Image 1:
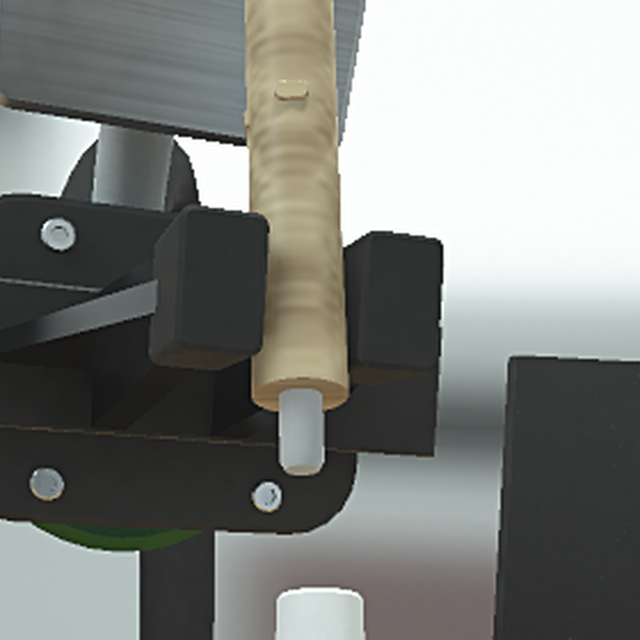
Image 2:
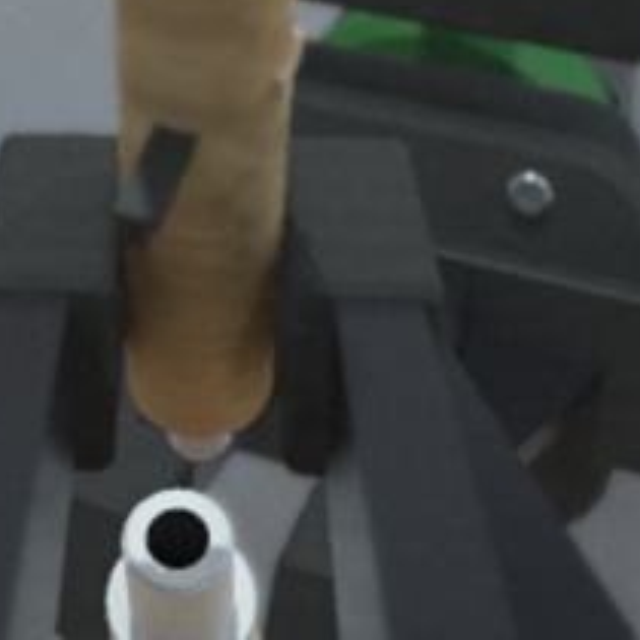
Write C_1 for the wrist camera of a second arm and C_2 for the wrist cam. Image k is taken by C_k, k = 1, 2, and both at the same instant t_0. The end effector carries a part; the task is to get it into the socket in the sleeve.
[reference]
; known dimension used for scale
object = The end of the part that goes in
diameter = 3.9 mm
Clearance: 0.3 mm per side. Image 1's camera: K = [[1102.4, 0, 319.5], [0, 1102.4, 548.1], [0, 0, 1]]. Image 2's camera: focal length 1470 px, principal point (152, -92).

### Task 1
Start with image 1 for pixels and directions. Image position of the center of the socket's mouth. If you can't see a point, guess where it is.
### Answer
(320, 596)

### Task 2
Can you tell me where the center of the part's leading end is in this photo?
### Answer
(302, 470)

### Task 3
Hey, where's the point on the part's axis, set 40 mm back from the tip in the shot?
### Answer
(290, 71)

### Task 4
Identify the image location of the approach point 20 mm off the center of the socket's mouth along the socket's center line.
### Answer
(320, 378)

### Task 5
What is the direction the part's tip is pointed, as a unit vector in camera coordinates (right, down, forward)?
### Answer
[0.03, 0.97, -0.23]

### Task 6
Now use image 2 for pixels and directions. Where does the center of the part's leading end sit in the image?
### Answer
(199, 439)

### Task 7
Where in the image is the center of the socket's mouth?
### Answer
(177, 538)

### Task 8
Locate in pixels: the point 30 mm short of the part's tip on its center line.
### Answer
(203, 100)

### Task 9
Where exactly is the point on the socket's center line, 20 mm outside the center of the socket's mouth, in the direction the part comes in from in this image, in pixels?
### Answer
(165, 358)

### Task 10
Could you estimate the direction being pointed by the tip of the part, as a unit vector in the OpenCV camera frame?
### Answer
[0.01, 0.79, 0.62]

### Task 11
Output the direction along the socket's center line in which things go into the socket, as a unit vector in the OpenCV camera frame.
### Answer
[0.05, 0.79, 0.61]

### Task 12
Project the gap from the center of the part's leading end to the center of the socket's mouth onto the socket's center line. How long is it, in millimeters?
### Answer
11 mm

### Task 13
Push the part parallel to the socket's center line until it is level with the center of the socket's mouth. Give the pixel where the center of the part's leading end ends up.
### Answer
(203, 532)

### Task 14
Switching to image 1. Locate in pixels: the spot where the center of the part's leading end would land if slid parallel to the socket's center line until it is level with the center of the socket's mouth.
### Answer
(302, 593)

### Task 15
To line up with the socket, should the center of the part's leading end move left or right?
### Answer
Right

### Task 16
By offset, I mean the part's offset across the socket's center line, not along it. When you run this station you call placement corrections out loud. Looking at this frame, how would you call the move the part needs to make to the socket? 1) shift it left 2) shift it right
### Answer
2

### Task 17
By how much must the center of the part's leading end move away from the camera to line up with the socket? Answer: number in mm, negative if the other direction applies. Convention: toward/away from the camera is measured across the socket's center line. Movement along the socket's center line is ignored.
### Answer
1

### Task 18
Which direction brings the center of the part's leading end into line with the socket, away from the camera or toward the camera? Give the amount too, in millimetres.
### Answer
Away, 1 mm

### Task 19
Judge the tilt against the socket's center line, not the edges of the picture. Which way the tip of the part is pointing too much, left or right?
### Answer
It points too much to the right.

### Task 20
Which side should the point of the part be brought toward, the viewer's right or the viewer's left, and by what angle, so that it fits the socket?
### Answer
The viewer's left, 2°
